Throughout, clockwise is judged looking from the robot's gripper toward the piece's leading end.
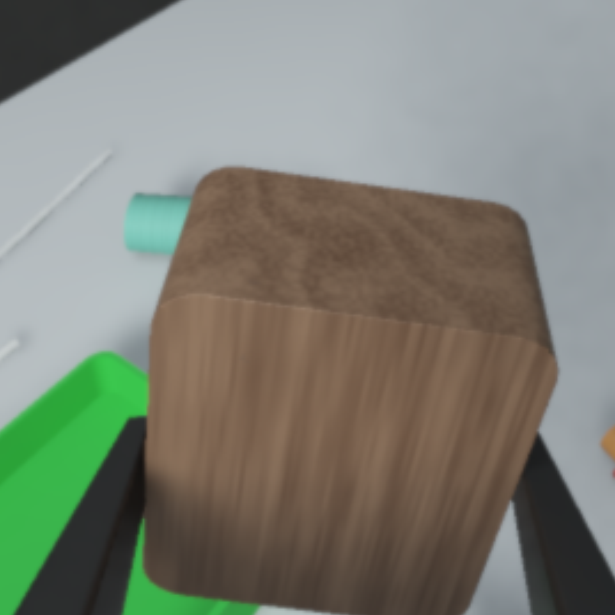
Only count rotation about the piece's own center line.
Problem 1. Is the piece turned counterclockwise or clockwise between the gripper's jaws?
Clockwise
